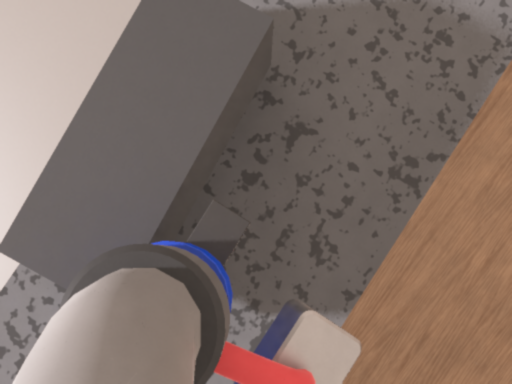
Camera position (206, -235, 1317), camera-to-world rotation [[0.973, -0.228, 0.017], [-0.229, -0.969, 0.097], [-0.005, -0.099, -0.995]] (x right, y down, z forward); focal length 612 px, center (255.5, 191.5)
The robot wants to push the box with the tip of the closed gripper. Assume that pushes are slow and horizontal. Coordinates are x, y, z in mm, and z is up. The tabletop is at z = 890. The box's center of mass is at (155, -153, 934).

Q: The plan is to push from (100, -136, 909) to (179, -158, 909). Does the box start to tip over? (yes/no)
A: no
